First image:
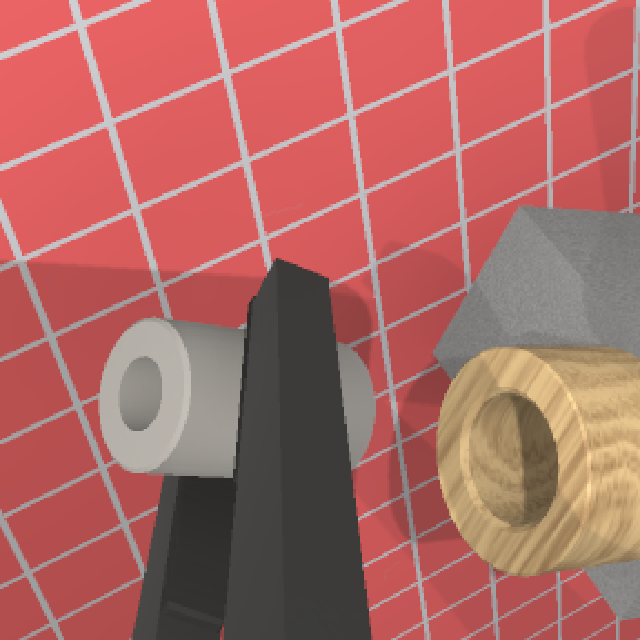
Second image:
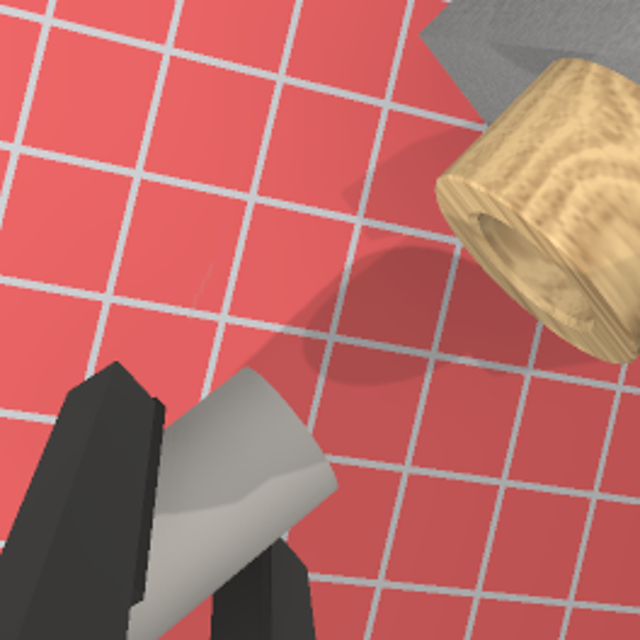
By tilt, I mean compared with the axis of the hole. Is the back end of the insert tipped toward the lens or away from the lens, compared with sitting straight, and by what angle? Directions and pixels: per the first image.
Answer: Toward the lens, 7°
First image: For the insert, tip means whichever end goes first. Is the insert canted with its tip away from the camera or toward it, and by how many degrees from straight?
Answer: Tip away from the camera, 7°
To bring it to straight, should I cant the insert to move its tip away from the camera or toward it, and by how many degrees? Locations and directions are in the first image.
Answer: Tip toward the camera, 7°
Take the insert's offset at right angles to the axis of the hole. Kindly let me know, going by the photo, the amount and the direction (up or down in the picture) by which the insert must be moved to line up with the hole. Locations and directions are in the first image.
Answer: Down, 7.6 mm
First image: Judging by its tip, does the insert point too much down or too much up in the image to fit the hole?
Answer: down
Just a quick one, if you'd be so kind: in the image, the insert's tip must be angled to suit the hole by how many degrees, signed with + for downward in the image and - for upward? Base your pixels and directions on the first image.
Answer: -5°
